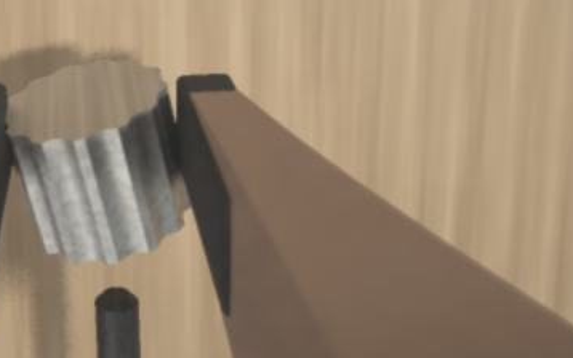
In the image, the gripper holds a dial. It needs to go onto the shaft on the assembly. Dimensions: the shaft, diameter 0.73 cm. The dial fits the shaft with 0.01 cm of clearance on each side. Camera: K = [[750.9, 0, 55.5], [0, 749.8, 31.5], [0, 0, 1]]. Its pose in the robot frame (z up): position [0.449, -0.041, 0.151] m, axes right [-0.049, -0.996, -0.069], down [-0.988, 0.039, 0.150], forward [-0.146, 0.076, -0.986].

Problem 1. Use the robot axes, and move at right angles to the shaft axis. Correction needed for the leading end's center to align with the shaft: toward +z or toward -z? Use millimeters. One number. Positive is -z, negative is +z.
-1.5
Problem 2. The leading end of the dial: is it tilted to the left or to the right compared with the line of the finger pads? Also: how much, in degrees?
right, 11 degrees
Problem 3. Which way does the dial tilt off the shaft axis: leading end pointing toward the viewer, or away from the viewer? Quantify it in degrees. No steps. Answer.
away, 13 degrees
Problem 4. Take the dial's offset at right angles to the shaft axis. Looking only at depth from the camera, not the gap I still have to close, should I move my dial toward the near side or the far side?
Toward the near side.
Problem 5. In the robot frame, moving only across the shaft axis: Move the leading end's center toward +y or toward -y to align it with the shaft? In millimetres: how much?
-y, 0.1 mm
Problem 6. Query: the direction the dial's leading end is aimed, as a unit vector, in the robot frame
[-0.96, -0.18, -0.22]
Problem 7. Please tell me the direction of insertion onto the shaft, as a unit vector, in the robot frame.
[-1.00, 0.00, 0.00]
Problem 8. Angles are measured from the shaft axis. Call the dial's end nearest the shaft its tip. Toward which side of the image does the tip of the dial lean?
Right
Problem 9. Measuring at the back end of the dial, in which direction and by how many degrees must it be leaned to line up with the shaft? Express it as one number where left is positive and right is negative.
-11°
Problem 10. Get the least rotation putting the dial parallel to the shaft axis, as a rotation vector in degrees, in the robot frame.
[0, 13, -11]
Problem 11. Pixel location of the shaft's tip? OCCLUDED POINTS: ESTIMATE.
[116, 292]
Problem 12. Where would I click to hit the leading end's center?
[112, 210]
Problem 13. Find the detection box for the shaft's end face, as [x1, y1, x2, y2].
[103, 286, 129, 299]
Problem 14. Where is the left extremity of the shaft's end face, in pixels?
[103, 293]
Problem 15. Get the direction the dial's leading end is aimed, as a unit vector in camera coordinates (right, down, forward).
[0.25, 0.91, 0.35]
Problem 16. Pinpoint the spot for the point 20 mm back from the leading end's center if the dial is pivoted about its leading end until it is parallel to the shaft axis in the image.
[107, 91]
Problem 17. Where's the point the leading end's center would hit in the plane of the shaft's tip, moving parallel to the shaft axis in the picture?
[115, 288]
